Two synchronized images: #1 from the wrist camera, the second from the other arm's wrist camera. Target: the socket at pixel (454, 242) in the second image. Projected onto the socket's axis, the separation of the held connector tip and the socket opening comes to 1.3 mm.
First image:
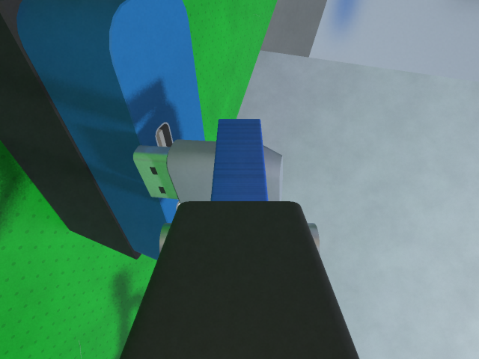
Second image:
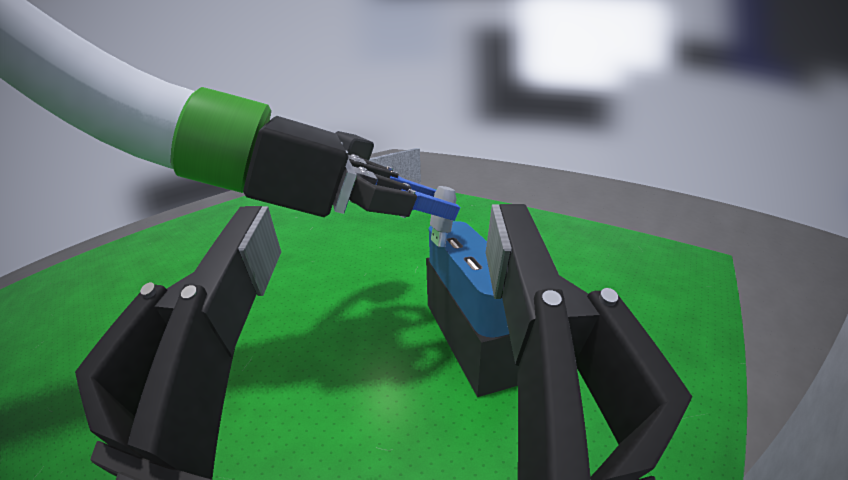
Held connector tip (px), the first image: (146,172)
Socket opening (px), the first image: (167,149)
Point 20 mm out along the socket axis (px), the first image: (218,164)
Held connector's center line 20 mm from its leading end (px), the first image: (206,177)
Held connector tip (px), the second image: (437,243)
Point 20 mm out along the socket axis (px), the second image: (454,218)
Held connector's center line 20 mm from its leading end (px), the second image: (441,217)
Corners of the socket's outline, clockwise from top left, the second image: (446,238), (454,237), (463,247), (454,248)
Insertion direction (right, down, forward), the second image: [0.03, 0.92, 0.39]
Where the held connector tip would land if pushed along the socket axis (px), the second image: (437,244)
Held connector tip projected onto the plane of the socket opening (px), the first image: (143,171)
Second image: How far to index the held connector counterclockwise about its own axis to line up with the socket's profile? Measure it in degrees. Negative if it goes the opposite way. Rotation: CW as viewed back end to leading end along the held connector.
-1
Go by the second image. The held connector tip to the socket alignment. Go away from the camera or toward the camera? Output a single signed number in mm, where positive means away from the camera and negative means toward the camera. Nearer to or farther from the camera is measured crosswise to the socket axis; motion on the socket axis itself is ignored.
2.9
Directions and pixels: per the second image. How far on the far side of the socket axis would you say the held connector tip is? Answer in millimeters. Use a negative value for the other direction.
-2.9
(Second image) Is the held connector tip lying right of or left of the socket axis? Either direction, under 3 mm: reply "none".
Left
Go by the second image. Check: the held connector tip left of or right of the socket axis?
Left
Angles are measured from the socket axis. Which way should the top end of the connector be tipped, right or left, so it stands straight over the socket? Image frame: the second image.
It should be tipped left.
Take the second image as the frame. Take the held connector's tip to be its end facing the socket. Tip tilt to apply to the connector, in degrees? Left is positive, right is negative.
-10°
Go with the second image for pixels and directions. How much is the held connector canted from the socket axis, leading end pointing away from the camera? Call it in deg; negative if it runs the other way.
-8
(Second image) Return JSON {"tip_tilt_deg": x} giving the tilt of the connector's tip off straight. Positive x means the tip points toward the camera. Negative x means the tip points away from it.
{"tip_tilt_deg": 8}
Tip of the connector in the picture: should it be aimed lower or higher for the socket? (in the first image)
higher
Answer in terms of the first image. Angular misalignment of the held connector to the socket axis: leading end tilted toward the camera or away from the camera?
Toward
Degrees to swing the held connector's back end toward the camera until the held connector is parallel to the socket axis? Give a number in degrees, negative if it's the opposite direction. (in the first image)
5
